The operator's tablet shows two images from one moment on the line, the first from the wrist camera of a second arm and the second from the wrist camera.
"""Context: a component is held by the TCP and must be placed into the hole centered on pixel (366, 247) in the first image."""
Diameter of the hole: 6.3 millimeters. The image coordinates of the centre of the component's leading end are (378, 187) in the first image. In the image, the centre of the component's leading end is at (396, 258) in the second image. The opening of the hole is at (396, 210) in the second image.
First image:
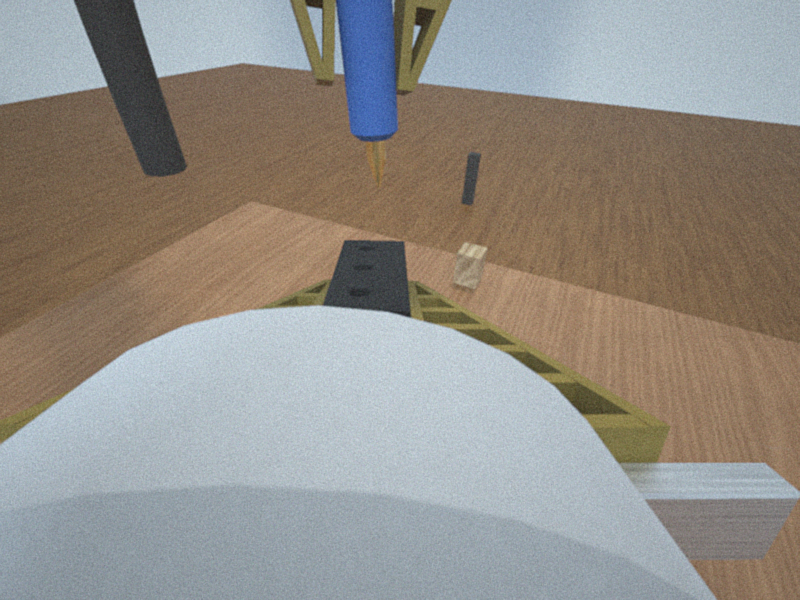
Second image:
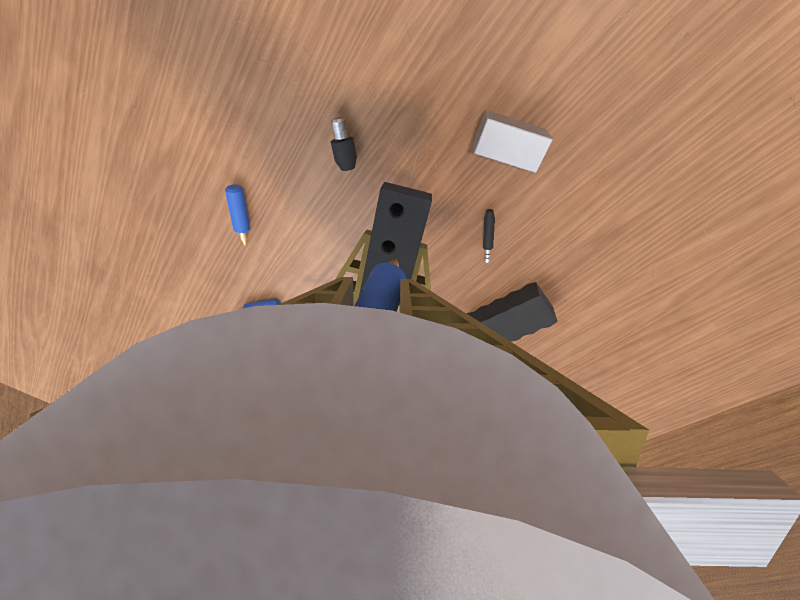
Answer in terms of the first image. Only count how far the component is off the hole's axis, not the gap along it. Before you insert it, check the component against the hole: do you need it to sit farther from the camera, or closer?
Farther
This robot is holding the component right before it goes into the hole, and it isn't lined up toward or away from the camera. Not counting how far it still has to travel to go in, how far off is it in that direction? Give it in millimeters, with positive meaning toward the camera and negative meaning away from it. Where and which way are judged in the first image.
+13.3 mm
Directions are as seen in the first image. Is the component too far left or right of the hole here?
right
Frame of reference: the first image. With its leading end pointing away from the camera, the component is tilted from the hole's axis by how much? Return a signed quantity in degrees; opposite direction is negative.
7
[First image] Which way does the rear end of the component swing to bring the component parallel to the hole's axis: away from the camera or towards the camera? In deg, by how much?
7° away
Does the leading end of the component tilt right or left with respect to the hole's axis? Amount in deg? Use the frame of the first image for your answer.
5° right
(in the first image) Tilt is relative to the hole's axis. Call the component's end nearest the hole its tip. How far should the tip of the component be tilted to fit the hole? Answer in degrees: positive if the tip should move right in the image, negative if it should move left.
-5°
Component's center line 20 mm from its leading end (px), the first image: (373, 117)
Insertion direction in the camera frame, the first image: [-0.03, 0.88, 0.48]
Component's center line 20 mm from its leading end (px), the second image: (386, 283)
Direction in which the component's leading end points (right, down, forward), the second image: [0.18, -0.56, 0.81]
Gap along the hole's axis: 25.0 mm
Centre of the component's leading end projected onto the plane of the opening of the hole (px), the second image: (401, 239)
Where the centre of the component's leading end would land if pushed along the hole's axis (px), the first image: (378, 260)
